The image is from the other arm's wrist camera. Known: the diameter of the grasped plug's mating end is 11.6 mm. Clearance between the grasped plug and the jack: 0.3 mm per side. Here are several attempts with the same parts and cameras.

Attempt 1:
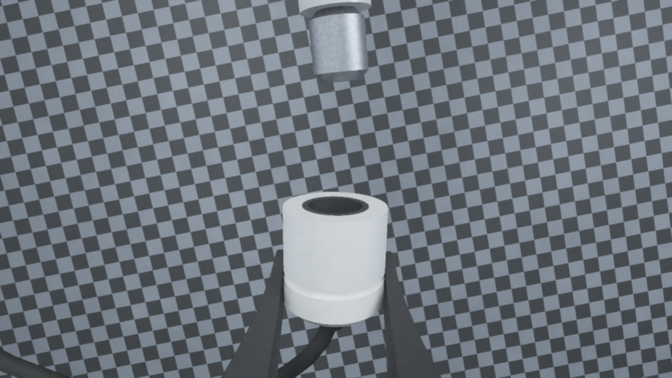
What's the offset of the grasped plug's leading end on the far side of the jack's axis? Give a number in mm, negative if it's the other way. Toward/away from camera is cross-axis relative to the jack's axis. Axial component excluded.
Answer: 3.2

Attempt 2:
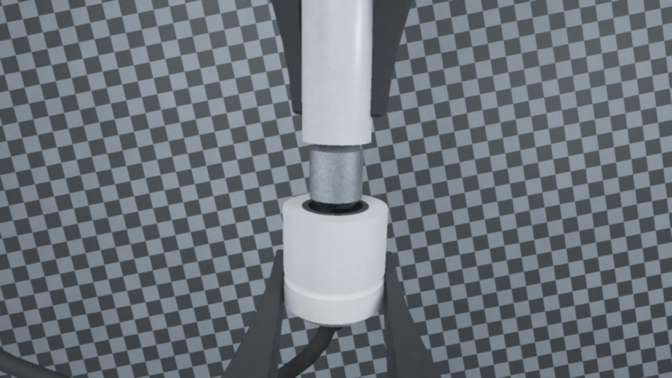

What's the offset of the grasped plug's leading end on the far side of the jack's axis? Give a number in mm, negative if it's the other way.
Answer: 0.0
